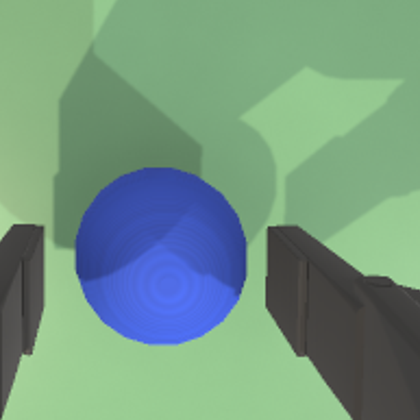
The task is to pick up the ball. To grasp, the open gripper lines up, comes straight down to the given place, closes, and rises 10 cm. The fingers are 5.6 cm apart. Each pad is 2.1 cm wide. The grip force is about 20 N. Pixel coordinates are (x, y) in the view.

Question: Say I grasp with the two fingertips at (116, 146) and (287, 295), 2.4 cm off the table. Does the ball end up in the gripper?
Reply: Yes
